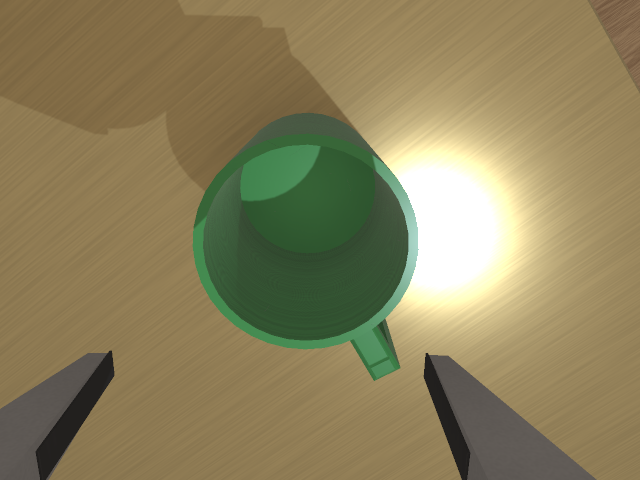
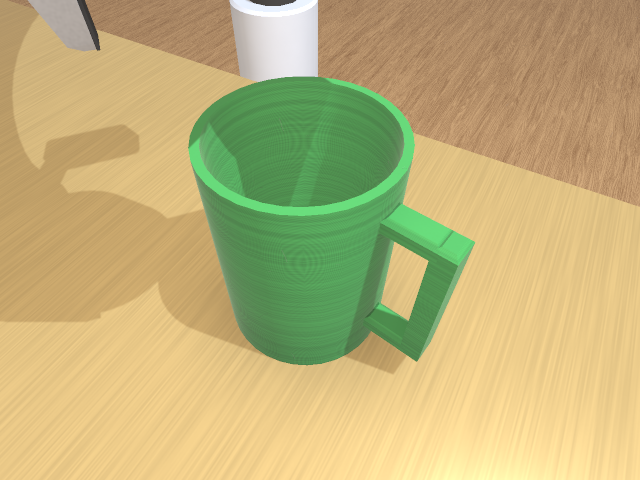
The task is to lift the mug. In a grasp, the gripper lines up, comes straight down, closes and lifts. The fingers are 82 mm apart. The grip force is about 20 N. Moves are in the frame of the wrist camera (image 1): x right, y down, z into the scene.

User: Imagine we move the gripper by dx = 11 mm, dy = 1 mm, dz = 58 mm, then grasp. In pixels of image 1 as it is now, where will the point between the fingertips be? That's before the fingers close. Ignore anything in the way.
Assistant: (314, 329)

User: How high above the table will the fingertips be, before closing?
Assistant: 95 mm

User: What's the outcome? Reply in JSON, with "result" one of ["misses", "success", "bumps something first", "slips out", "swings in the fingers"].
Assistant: {"result": "slips out"}
